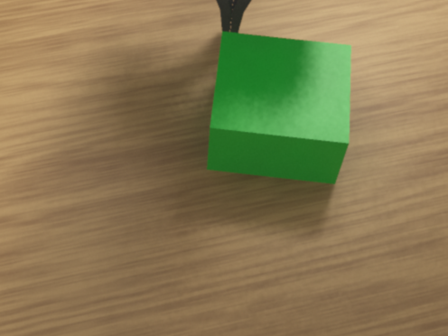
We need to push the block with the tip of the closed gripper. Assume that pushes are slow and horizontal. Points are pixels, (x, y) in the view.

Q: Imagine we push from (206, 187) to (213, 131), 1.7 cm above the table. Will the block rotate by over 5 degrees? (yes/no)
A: yes
